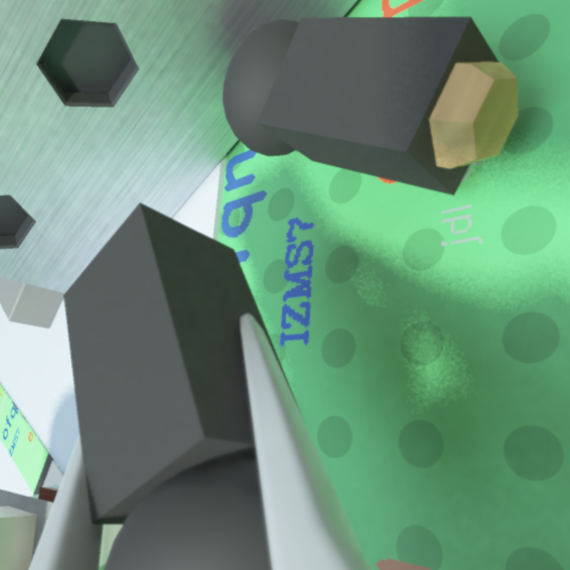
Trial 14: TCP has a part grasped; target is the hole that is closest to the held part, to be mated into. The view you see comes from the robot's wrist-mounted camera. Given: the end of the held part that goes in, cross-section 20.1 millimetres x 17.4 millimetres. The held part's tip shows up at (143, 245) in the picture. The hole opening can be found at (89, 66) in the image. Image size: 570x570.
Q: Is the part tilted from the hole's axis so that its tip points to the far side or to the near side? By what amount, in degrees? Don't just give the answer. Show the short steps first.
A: Tip at (143, 245)
50 mm back along its center line: (208, 495)
If it were straight, that would be at (223, 496)
The difference has a component of 5.1 px to the near side
At about 1.96 px/mm, that's 5.1 / 1.96 = 2.6 mm
Its tail end leans asin(2.6 / 50) = 3° that way, so its tip points to the far side
Answer: 3° to the far side
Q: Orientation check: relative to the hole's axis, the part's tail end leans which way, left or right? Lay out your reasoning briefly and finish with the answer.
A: Tip at (143, 245)
50 mm back along its center line: (208, 495)
If it were straight, that would be at (223, 496)
The difference has a component of 14.1 px left
At about 7.24 px/mm, that's 14.1 / 7.24 = 1.9 mm
Its tail end leans asin(1.9 / 50) = 2° that way, so its tip points right
Answer: Left
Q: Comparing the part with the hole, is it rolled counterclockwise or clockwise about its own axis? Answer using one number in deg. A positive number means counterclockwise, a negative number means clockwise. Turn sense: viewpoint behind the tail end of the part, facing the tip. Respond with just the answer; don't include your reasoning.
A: -1
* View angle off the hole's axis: 29°
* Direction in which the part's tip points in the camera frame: [-0.29, -0.78, 0.55]
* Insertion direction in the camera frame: [-0.33, -0.80, 0.51]
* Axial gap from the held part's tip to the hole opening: 61.4 mm
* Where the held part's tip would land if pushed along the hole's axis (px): (87, 70)
